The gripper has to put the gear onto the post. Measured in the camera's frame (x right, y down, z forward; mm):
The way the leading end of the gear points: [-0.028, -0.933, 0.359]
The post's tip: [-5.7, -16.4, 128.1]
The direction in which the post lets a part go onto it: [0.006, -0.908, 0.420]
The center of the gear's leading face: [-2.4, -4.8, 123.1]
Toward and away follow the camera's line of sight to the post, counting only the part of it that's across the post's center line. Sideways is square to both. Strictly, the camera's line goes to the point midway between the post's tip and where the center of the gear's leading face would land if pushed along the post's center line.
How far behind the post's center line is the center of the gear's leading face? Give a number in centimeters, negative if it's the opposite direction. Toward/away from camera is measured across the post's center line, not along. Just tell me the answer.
0.02

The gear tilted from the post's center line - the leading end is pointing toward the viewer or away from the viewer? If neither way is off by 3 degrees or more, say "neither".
toward

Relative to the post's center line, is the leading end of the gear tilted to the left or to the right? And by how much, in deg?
left, 2 degrees

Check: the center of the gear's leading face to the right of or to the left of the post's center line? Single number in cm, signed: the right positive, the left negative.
0.34
